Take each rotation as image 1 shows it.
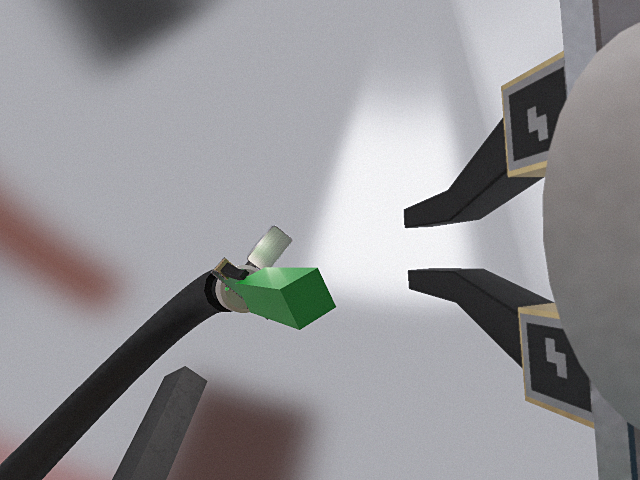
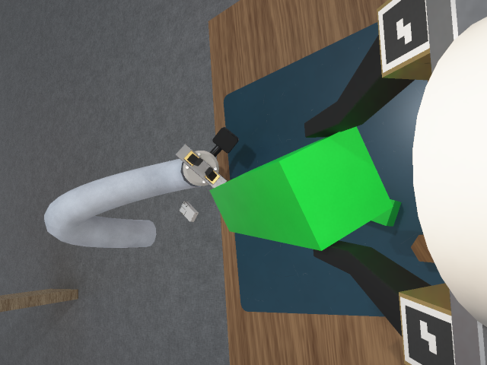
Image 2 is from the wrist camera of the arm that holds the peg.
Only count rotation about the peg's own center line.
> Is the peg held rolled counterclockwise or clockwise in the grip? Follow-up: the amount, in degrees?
22 degrees clockwise
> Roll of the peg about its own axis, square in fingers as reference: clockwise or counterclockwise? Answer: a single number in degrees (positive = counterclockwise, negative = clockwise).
-22
